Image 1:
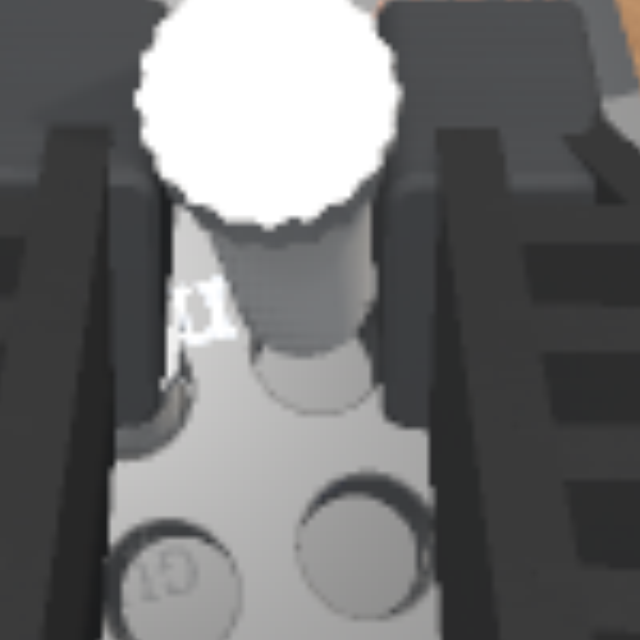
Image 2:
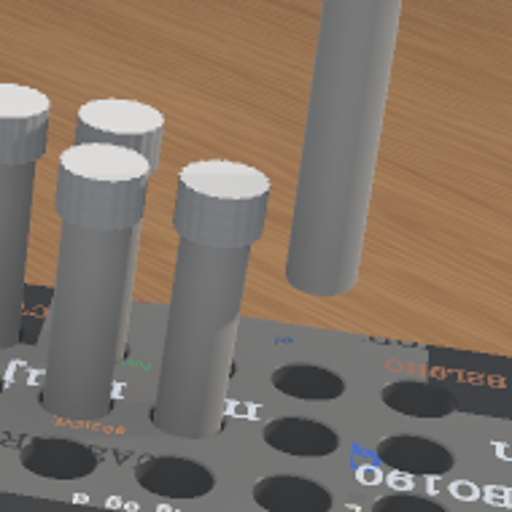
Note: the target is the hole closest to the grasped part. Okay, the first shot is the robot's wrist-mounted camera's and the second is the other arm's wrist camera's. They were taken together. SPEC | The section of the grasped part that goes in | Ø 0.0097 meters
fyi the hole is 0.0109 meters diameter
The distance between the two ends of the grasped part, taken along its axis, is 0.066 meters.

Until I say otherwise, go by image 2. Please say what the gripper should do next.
Swing the grasped part's rear end 2° to the right, pivoting on its tip. Shift the grasped part 1.4 mm to the right and 1.4 mm nearer to the camera. Then push it straight in.

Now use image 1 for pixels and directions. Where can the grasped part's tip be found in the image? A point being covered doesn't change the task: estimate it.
x=302, y=291

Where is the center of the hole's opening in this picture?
x=319, y=343

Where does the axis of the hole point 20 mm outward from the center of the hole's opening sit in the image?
x=324, y=312

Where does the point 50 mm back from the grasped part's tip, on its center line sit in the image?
x=278, y=161

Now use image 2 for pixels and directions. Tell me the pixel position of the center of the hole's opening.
x=300, y=435

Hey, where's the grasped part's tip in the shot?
x=320, y=281

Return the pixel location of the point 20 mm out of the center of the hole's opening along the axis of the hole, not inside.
x=324, y=310

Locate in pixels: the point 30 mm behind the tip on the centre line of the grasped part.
x=352, y=69

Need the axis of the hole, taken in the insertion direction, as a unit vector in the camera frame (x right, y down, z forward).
[-0.06, 0.80, 0.60]

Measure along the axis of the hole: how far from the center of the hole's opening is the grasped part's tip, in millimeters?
23.5 mm

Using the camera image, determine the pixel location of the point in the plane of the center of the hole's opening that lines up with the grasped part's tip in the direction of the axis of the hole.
x=291, y=429

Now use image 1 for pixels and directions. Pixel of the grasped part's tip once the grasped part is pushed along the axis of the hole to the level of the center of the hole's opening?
x=298, y=330
